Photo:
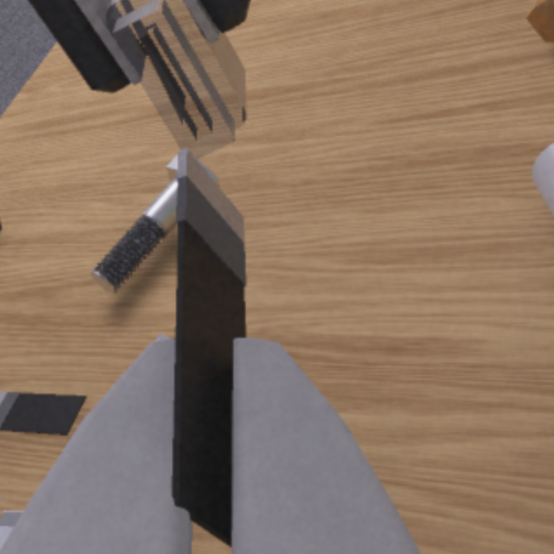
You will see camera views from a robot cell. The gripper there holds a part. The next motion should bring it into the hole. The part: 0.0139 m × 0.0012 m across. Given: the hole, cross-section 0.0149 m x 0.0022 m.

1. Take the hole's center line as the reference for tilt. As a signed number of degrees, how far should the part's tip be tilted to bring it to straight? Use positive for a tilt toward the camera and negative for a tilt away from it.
-20°
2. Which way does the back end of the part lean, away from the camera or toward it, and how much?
Away from the camera, 20 degrees.
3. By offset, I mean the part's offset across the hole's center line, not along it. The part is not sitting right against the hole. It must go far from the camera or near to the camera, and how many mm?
Near to the camera, by 7.1 mm.
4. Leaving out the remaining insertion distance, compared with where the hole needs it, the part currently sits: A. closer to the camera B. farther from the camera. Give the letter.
B
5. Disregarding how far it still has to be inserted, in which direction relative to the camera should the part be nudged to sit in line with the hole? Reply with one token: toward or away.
toward
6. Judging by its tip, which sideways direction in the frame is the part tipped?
Left
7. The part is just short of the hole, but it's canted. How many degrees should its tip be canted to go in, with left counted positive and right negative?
-4°
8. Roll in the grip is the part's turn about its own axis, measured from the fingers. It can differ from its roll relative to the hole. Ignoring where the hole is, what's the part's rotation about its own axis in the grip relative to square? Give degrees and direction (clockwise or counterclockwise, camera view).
27° counterclockwise
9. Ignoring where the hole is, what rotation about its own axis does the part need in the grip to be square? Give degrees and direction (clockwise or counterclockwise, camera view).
27° clockwise
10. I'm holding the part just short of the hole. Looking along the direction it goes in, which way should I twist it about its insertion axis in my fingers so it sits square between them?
Clockwise
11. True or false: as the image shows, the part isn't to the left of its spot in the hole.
True
